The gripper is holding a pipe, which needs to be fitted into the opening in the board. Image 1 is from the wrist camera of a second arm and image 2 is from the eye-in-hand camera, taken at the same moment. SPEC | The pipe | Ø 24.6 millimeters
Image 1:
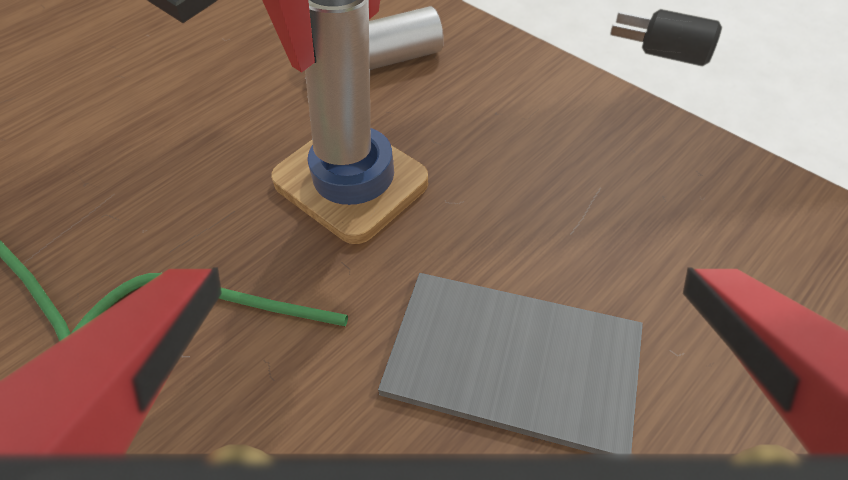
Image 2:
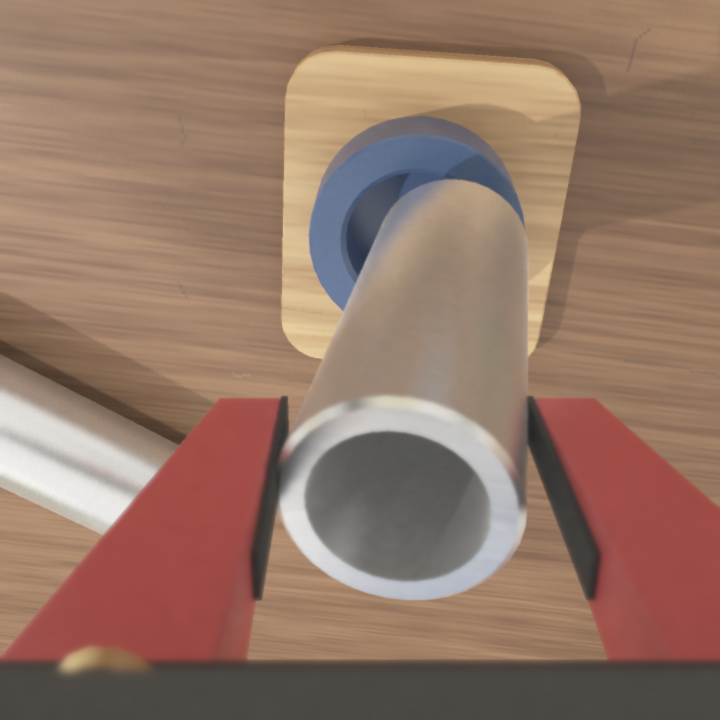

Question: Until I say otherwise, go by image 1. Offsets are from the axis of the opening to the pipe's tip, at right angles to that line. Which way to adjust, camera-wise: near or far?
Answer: Far.
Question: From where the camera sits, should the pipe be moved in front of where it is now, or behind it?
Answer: behind
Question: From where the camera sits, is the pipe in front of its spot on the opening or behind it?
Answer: in front
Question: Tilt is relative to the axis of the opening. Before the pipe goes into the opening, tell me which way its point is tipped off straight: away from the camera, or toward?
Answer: Toward
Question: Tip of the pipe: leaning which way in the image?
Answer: Left
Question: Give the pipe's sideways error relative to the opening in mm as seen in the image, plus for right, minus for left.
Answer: -2.6 mm
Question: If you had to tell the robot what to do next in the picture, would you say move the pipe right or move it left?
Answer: I'd say move it right.
